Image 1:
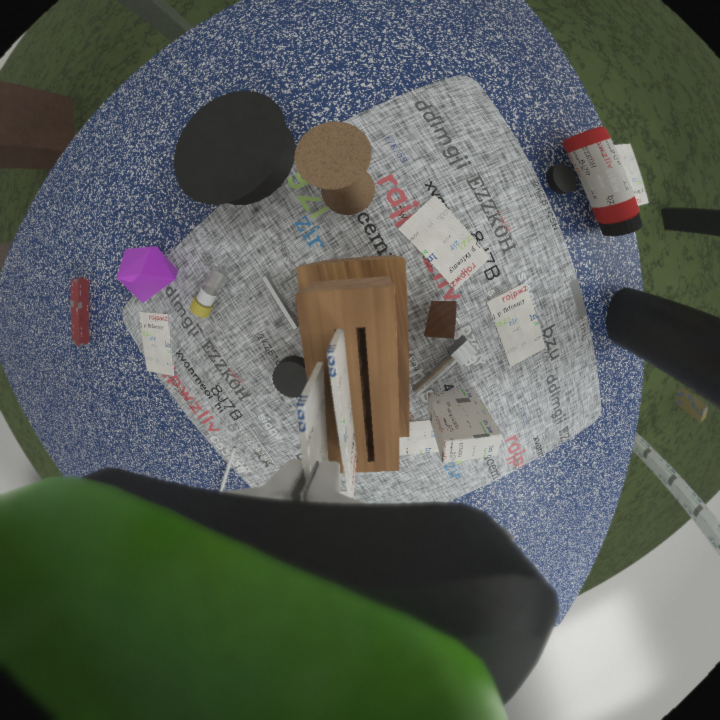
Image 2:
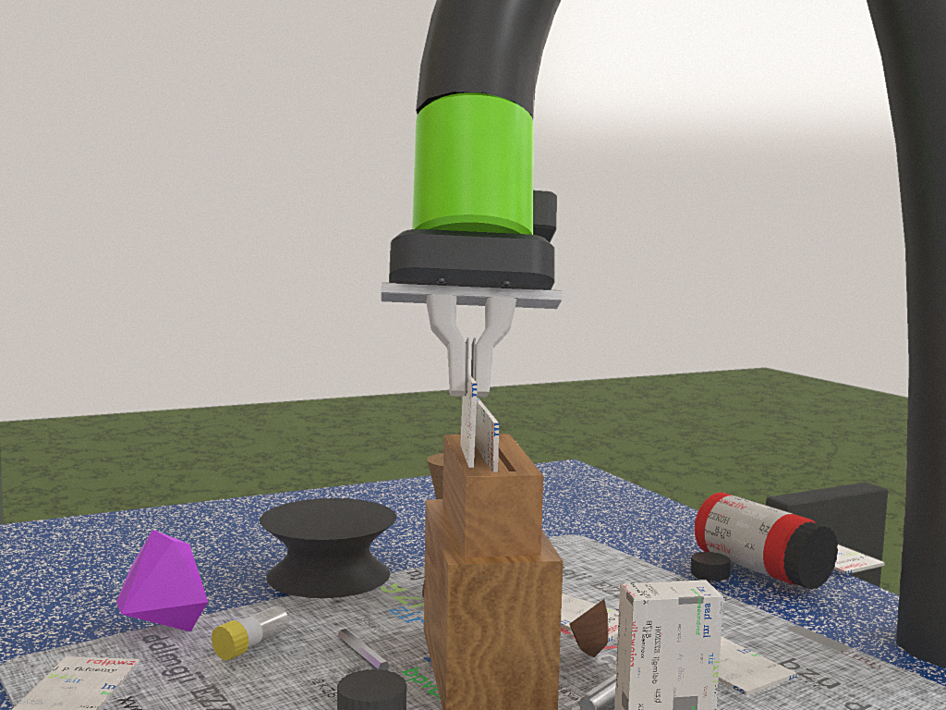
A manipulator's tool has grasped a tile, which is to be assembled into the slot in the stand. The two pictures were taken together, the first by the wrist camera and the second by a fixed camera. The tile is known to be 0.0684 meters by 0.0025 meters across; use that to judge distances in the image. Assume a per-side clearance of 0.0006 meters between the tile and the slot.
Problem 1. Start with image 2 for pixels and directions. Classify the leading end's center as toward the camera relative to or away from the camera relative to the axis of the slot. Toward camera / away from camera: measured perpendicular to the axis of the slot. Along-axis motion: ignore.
Toward
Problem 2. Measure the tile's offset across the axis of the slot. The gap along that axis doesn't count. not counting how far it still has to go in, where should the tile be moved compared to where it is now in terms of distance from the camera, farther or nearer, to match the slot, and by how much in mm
farther, 16.1 mm
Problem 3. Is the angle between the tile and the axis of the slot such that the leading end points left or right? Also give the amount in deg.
Left, 1°
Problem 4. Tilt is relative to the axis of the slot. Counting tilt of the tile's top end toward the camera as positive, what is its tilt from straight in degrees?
-5°
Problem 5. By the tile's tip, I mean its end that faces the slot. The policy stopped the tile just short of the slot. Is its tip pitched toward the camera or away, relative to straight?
Its tip is pitched toward the camera.
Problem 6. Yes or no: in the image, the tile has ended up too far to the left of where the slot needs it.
Yes
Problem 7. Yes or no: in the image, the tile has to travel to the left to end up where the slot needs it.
No
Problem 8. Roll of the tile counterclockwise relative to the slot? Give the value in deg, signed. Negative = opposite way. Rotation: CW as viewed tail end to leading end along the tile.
-4
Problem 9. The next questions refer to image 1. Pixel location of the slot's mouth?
(366, 403)
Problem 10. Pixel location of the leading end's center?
(324, 431)
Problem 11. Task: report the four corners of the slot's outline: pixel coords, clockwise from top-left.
(356, 327), (365, 327), (374, 461), (367, 461)
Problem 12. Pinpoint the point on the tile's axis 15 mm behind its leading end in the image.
(319, 449)
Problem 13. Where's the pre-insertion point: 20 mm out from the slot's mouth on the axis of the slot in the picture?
(365, 429)
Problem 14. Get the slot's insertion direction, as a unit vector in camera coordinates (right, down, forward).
[0.04, -0.37, 0.93]
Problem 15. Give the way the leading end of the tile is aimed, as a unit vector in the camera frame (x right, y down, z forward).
[0.01, -0.29, 0.96]
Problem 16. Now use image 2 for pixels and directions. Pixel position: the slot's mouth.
(500, 454)
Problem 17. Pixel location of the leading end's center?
(466, 456)
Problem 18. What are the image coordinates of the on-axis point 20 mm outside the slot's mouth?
(501, 418)
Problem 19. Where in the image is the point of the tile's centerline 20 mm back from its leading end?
(468, 418)
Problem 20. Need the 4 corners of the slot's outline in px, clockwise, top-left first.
(487, 440), (493, 440), (516, 471), (509, 471)
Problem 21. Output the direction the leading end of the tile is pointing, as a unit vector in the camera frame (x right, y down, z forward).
[-0.04, 1.00, 0.07]
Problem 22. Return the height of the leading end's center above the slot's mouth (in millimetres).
2.9 mm
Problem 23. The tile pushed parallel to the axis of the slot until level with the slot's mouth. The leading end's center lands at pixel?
(466, 461)
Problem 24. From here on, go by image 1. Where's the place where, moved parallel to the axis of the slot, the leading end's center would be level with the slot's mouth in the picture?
(324, 428)
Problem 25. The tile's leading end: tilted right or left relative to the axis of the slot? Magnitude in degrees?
Left, 1°
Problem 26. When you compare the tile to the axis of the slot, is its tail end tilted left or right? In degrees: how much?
Right, 1°
